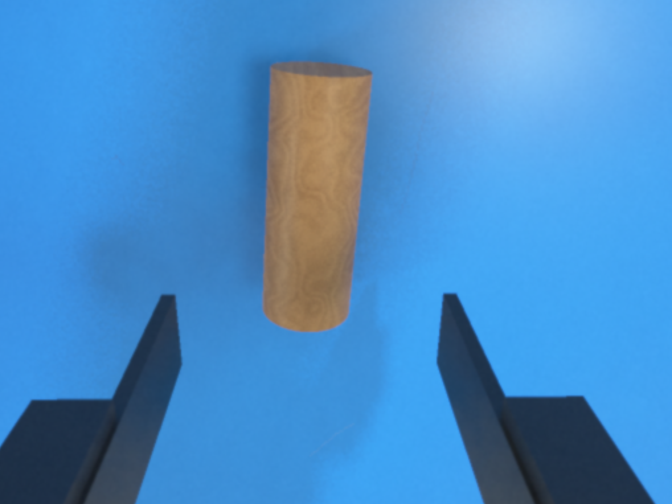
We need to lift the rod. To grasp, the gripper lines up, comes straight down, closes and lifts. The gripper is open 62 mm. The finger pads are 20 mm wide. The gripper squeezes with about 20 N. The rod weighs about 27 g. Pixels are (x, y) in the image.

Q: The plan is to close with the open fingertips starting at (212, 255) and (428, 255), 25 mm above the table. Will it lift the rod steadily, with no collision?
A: No
